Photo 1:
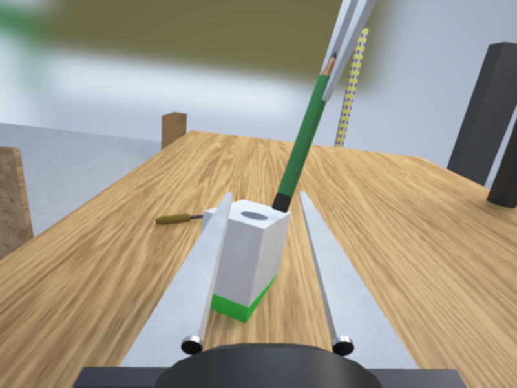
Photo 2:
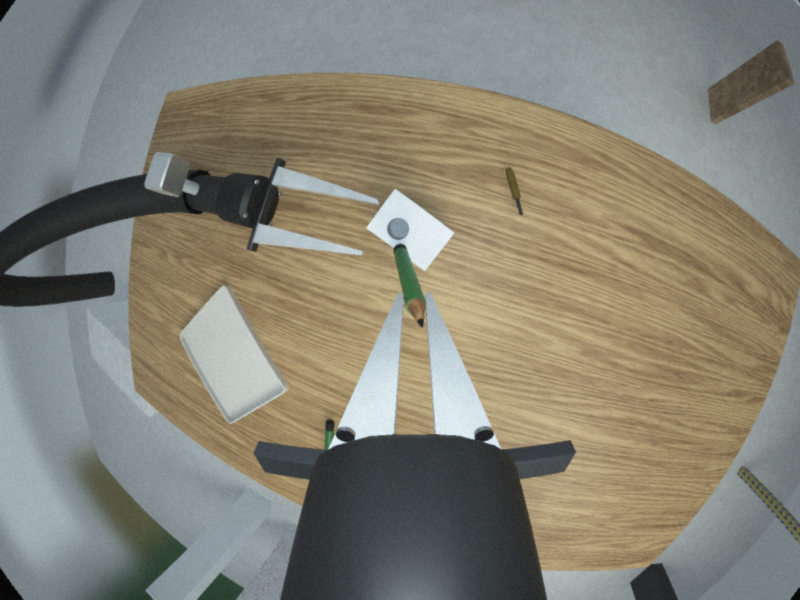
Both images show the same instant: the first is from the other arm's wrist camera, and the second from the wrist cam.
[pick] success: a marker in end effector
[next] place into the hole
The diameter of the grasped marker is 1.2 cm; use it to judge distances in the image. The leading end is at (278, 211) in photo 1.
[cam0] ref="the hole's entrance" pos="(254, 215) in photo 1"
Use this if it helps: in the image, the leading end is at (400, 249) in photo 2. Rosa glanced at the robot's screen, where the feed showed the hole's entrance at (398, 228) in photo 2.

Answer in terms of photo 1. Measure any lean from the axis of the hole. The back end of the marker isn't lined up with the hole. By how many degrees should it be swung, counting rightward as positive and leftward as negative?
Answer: -8°
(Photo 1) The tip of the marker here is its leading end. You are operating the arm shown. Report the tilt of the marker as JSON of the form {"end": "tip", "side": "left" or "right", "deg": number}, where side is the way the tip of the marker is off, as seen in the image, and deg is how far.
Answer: {"end": "tip", "side": "left", "deg": 8}
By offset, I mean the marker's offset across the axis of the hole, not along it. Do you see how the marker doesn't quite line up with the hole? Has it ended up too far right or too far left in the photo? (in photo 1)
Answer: It's ended up too far right.
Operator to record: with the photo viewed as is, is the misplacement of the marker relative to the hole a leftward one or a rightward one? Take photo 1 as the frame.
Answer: Rightward
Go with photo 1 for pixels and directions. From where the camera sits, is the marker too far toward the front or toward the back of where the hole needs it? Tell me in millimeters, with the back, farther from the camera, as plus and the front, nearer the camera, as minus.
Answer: +8.0 mm
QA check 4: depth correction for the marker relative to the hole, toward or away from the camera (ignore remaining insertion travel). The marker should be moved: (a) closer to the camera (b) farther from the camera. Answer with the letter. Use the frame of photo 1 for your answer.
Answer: a
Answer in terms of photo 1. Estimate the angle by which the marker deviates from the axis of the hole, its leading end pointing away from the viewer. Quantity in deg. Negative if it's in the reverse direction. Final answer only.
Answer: -13
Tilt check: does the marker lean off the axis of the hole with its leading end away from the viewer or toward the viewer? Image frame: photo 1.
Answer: Toward
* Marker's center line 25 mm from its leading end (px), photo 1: (290, 178)
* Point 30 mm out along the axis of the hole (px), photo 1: (262, 173)
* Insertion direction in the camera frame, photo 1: [-0.19, 0.97, 0.17]
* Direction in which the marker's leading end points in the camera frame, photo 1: [-0.34, 0.94, -0.04]
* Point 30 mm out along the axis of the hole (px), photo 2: (395, 230)
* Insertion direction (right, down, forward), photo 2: [0.05, -0.25, 0.97]
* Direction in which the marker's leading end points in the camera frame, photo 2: [-0.11, -0.44, 0.89]
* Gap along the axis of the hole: 0.49 cm
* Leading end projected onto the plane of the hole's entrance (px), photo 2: (400, 249)
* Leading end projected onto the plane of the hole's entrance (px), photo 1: (277, 217)
